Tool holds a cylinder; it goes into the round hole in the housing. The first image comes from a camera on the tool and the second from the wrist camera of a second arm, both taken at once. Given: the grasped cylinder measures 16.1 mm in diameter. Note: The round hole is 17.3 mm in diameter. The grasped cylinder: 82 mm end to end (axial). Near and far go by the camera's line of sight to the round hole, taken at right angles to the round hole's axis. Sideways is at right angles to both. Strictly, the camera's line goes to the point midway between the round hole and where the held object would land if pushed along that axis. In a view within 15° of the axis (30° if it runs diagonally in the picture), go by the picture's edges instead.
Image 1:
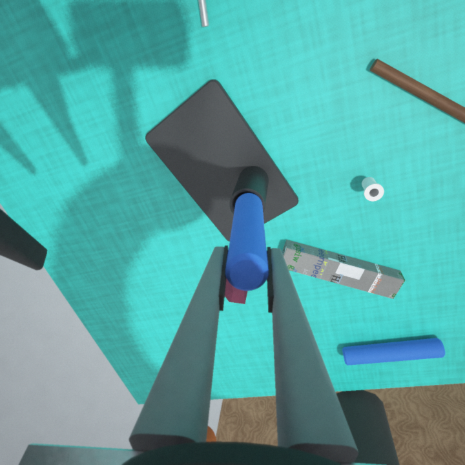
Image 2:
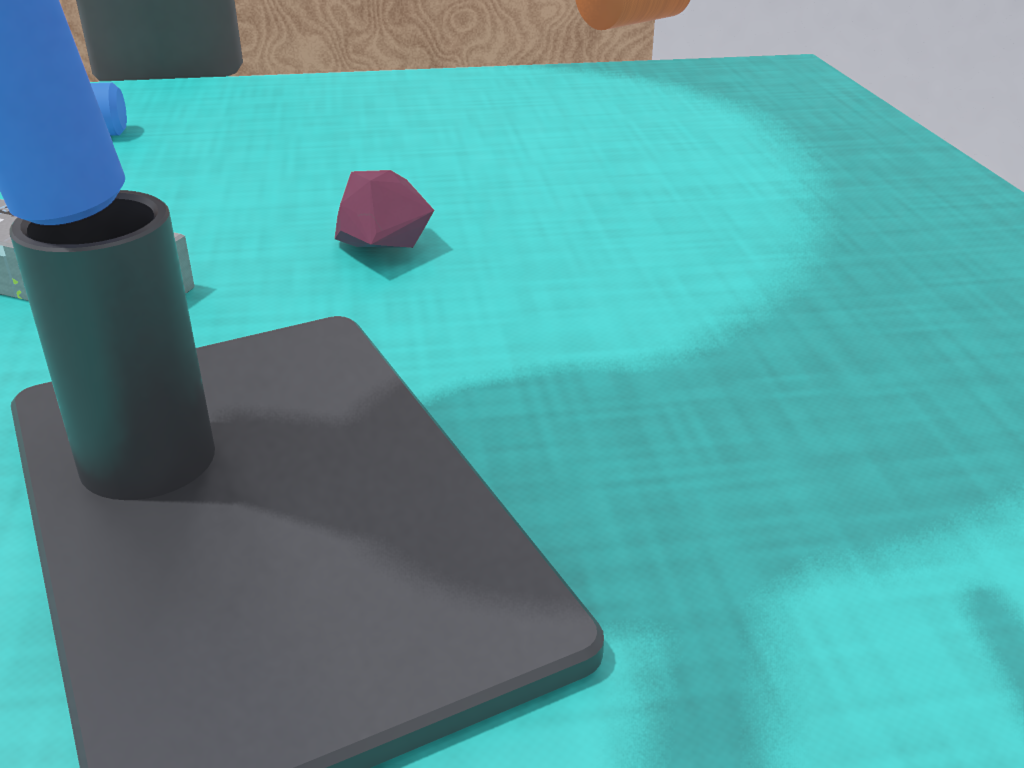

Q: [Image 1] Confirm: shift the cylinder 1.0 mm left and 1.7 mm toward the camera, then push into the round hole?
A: No. That move goes the wrong way. Swing the cylinder's tail end 4 degrees left and 8 degrees away from the camera, pivoting on its tip. Move the cylinder 1.0 mm left and 1.7 mm away from the camera. Then push it straight in.
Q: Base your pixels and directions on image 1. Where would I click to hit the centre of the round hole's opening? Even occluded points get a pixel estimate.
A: (247, 205)
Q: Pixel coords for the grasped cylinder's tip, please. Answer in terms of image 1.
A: (248, 205)
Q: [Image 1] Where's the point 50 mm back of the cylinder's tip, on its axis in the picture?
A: (247, 239)
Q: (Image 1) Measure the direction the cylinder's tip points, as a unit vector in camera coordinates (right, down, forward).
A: [0.05, -0.39, 0.92]
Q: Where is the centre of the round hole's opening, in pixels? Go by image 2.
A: (90, 217)
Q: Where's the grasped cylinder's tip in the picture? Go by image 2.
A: (72, 202)
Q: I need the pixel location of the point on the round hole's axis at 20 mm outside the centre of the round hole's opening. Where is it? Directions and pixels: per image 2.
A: (57, 77)
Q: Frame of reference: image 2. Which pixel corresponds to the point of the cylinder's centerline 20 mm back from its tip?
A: (14, 64)
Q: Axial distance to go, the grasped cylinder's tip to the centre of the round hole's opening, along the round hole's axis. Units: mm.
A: 2.8 mm
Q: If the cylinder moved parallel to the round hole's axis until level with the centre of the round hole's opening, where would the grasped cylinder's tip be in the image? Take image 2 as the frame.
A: (76, 220)
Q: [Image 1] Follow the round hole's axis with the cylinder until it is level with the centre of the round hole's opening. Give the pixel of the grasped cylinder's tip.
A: (249, 203)
